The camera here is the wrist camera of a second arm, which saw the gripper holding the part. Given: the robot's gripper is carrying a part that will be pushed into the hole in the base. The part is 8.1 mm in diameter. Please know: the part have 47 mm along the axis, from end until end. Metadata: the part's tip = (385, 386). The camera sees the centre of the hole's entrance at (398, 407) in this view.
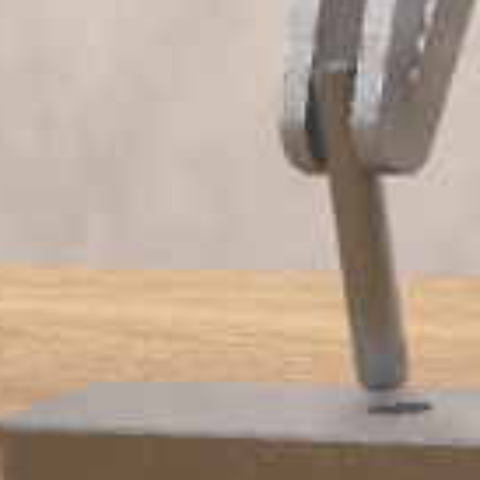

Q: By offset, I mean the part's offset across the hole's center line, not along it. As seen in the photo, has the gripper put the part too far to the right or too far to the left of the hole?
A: It has put it too far to the left.
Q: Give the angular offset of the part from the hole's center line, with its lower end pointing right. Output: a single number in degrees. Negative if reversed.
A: 5.1
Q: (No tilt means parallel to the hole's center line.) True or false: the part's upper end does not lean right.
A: true
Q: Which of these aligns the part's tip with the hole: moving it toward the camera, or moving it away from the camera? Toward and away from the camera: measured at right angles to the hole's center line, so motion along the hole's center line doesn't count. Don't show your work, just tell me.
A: toward
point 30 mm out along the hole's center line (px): (389, 192)
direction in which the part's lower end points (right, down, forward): [0.14, 0.92, 0.38]
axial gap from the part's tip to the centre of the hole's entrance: 0.7 mm
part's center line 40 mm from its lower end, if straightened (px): (371, 109)
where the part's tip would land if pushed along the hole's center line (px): (385, 391)
